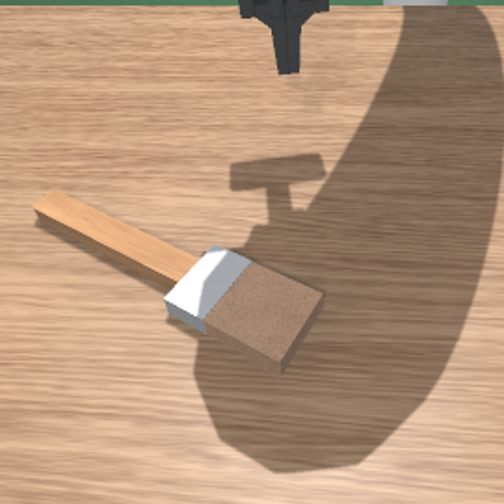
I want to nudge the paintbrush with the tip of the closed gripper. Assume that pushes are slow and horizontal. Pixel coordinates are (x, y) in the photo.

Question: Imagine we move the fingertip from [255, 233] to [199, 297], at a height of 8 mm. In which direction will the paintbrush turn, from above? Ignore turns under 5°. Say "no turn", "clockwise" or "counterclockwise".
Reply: clockwise
